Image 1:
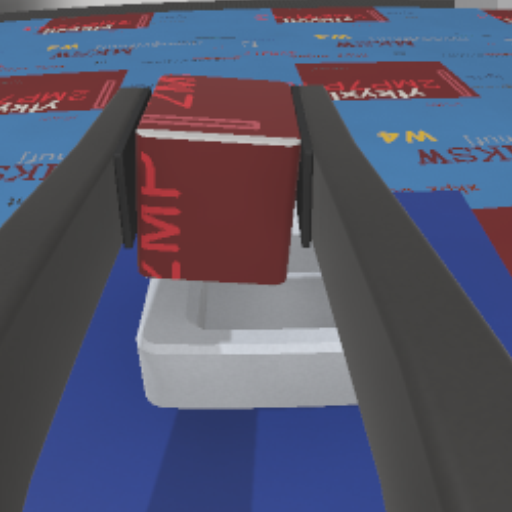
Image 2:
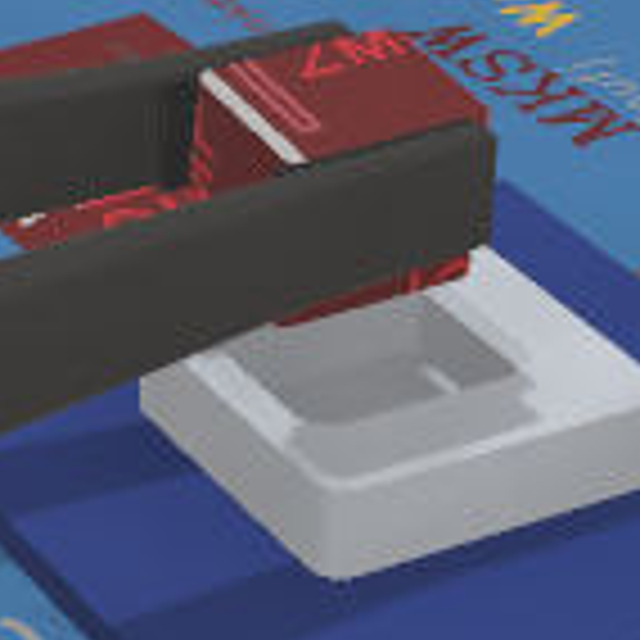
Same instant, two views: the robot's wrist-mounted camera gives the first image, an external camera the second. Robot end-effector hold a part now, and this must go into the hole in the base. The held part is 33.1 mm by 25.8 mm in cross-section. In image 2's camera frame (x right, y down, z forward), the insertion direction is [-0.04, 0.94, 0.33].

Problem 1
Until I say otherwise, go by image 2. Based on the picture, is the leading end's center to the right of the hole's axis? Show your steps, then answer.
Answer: Leading end at [326, 255], hole at [370, 345]
Gap along the axis ≈ 9.1 mm
Pushed straight in, it lands at [322, 313]
Its miss has a component of 49.3 px to the left
Scale that way ≈ 7.22 px/mm
Offset = 49.3 / 7.22 = 6.8 mm
Answer: no
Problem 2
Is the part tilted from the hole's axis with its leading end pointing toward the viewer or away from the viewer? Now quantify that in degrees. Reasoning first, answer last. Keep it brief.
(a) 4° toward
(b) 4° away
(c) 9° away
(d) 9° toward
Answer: If it were straight, the part would be seen about 61° from end-on
It's seen about 57° from end-on
Its rear end leans 61 - 57 = 4° toward the viewer, so its leading end points away from the viewer
Answer: b
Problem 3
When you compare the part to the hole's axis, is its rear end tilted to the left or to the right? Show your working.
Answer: Leading end at [326, 255]
20 mm back along its center line: [340, 131]
If it were straight, that would be at [333, 125]
The difference has a component of 7.5 px to the right
At about 7.3 px/mm, that's 7.5 / 7.3 = 1.0 mm
Its rear end leans asin(1.0 / 20) = 3° that way, so its leading end points to the left
Answer: right
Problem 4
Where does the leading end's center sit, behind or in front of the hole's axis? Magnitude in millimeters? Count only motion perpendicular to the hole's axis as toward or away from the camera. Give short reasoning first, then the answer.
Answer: Image 2: leading end at [326, 255], hole at [370, 345]
Image 1: leading end at [215, 233], hole at [269, 269]
Let g be the gap along the axis, d the offset away from image 2's camera, and s the offset to the right in image 2
s ≈ -6.8 mm
In image 2 it looks 11.7 mm out along the axis: 0.87 g + 0.5 d = 11.7
In image 1 it looks -10.2 mm across the axis (right is positive): -0.83 d + 0.56 s = -10.2
Solving: g = 9.0 mm, d = 7.7 mm
Answer: 7.7 mm behind
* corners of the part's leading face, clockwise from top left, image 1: [158, 190], [279, 198], [287, 287], [135, 277]
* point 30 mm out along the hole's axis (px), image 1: [267, 128]
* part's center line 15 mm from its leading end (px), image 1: [219, 162]
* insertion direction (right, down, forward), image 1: [0.00, 0.92, 0.39]
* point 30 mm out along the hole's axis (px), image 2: [382, 148]
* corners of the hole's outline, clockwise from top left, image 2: [213, 329], [418, 274], [528, 361], [317, 421]
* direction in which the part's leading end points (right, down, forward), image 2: [-0.09, 0.91, 0.40]
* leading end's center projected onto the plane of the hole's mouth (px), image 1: [217, 273]
